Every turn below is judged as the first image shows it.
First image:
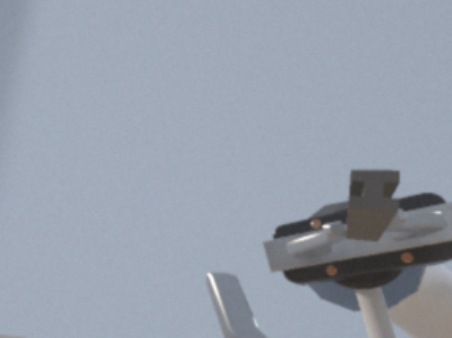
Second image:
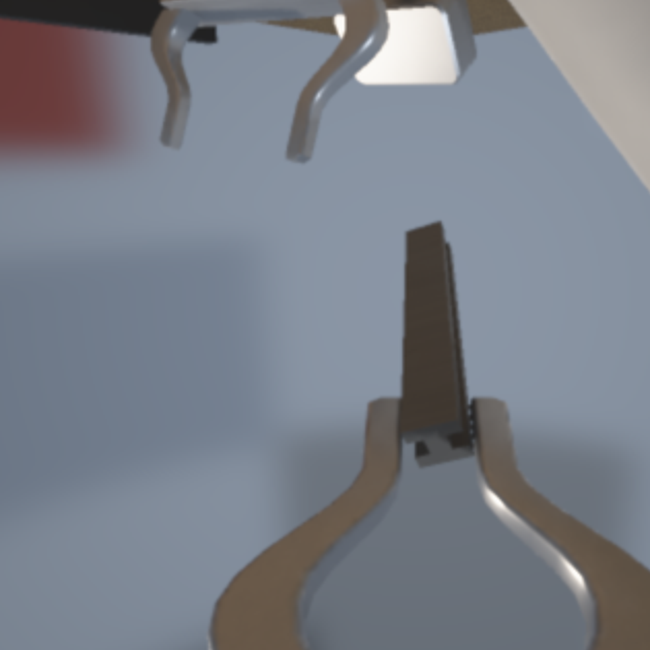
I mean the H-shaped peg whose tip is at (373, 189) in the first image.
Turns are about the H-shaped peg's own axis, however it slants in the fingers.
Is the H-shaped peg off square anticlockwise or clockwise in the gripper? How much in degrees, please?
20° clockwise
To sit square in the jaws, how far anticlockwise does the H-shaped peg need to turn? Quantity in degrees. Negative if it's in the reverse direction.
20
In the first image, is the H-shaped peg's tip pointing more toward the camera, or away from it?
toward
